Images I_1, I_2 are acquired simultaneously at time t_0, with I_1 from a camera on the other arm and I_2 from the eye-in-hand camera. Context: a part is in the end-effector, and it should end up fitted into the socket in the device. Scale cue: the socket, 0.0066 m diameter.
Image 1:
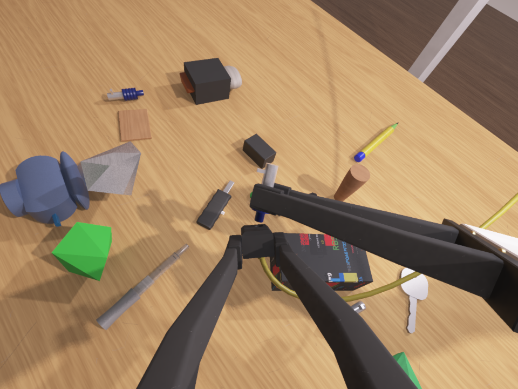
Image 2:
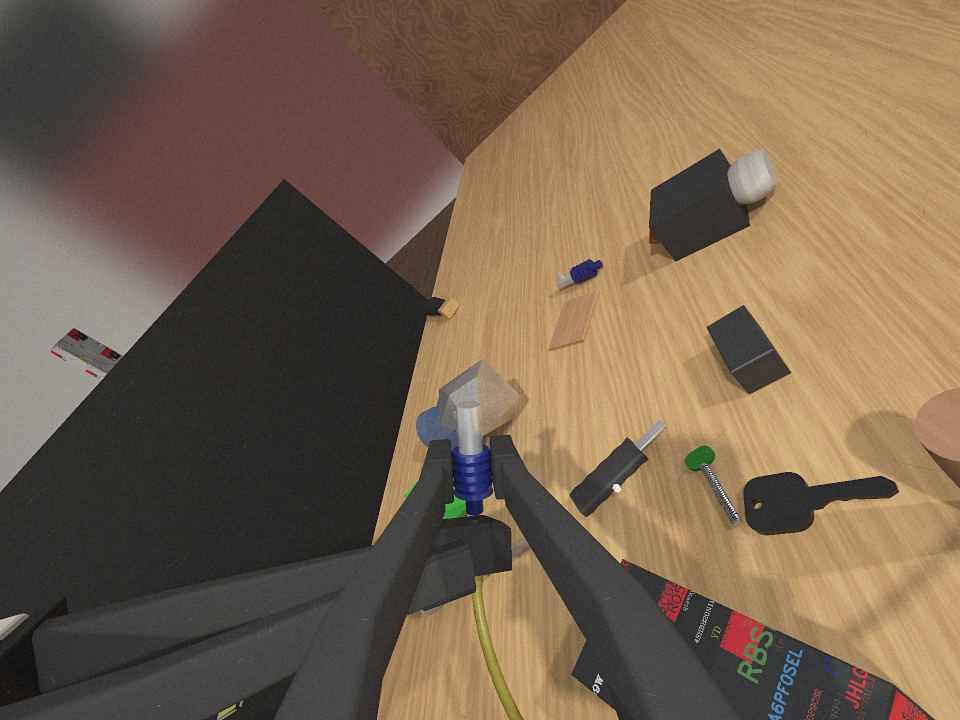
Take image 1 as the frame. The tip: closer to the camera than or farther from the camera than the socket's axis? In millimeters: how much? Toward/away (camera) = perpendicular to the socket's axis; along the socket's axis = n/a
farther, 0.1 mm
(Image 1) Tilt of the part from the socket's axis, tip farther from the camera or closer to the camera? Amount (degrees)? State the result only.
farther, 10°
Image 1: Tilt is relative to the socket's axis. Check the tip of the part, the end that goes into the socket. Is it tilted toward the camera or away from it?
Away from it
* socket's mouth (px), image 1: [258, 226]
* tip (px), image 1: [258, 220]
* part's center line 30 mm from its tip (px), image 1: [269, 177]
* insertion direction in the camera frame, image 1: [0.07, 1.00, 0.04]
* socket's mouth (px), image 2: [474, 521]
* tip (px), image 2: [474, 511]
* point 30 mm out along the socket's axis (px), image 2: [473, 434]
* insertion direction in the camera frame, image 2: [0.02, 0.99, -0.12]
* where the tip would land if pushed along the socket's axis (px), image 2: [475, 521]
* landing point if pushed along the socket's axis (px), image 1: [258, 226]
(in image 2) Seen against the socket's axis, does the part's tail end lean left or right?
left
